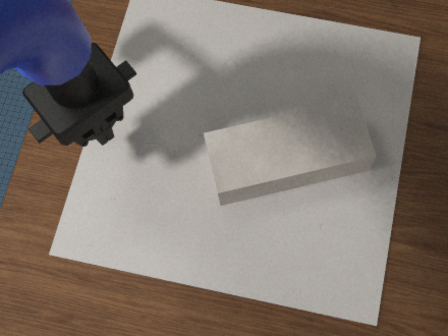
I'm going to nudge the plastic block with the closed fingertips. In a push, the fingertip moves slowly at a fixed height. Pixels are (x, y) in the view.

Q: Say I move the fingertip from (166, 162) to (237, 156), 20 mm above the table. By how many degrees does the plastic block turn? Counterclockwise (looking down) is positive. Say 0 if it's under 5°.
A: 0
